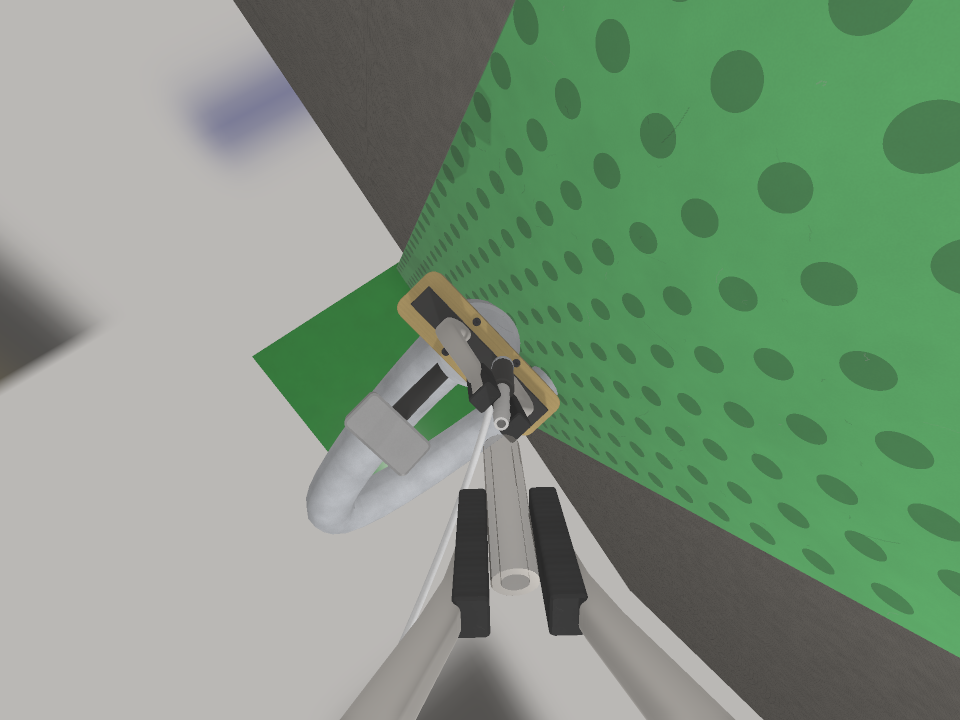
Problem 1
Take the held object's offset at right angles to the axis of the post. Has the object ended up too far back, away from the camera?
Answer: Yes
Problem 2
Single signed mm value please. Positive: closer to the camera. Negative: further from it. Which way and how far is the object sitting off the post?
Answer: -2
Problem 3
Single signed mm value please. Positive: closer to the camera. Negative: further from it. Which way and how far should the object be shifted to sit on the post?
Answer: 2
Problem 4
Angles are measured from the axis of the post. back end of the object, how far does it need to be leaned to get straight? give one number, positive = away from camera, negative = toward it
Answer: -16°
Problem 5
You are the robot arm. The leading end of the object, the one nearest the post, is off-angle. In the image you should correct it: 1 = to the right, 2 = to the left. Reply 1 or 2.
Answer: 1
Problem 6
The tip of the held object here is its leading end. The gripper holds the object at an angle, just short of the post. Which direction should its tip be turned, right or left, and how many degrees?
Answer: Right, 5 degrees
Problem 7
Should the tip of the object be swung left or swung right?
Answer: It should be swung right.
